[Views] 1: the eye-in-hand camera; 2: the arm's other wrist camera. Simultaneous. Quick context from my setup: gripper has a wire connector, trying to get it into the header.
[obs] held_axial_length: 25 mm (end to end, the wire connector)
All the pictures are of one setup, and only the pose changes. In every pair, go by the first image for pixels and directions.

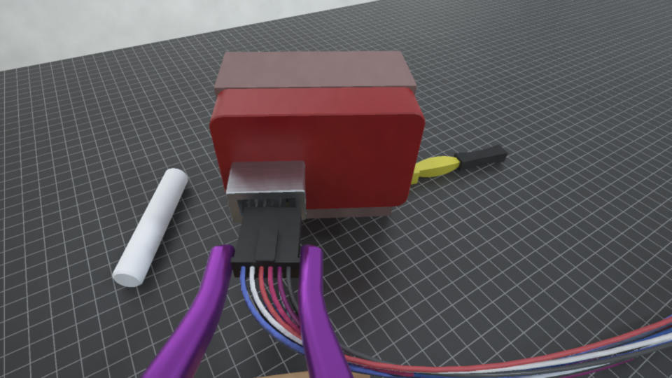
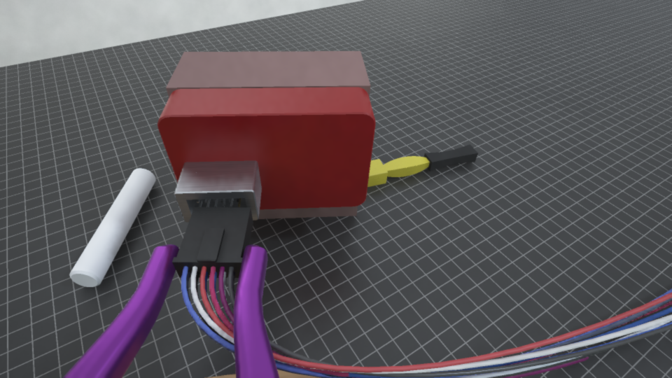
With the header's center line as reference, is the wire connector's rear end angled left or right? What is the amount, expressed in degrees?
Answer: left, 3.2°
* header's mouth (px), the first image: (267, 207)
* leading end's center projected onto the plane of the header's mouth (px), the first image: (274, 210)

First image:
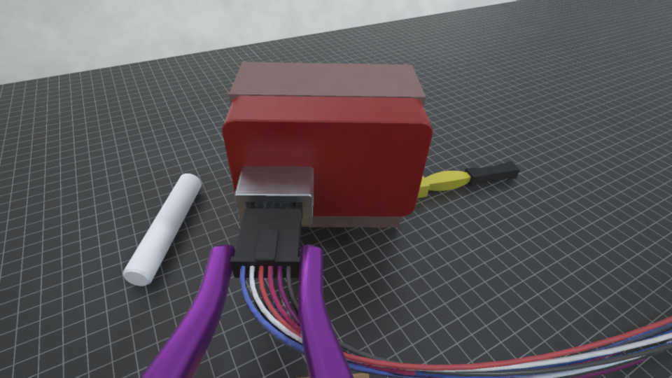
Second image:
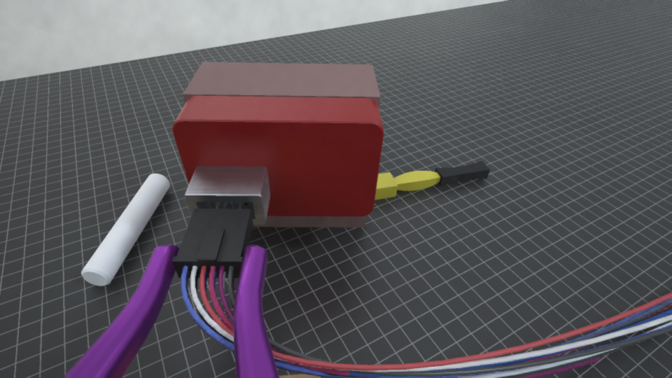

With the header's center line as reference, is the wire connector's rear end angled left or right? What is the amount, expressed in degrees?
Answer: 0.0°
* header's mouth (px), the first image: (274, 210)
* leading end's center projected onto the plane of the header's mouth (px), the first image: (274, 210)
